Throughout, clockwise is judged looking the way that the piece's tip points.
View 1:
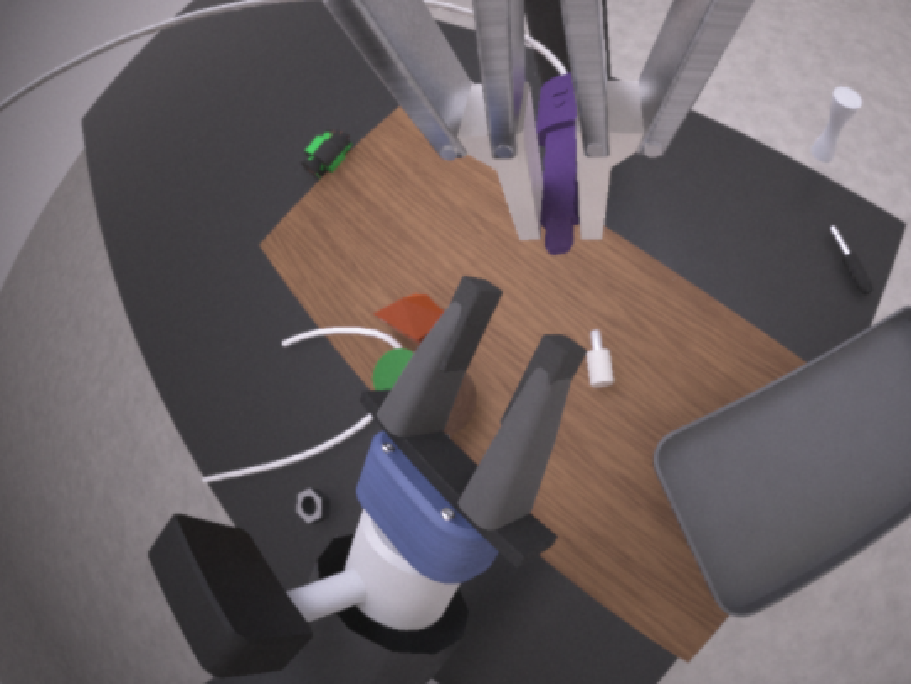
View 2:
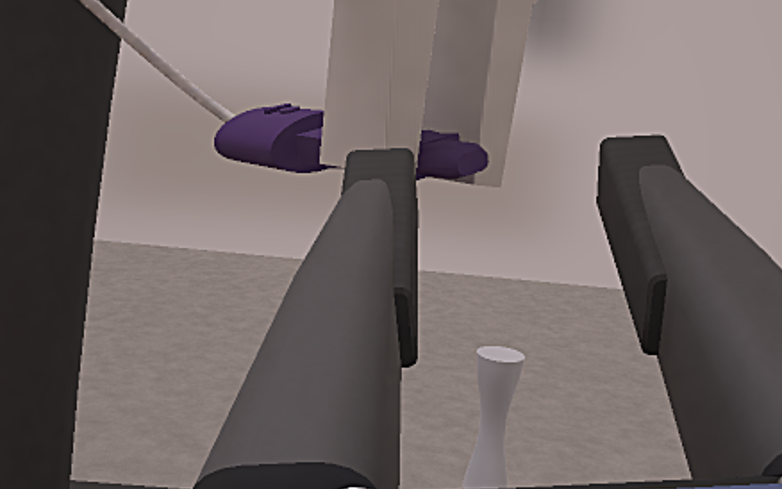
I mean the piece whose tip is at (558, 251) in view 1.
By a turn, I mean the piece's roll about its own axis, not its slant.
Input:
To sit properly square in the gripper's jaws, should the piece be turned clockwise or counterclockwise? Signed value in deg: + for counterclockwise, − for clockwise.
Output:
+20

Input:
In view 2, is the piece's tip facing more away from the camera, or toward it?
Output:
Toward

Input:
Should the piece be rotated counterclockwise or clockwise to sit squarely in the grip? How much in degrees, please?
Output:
20° counterclockwise
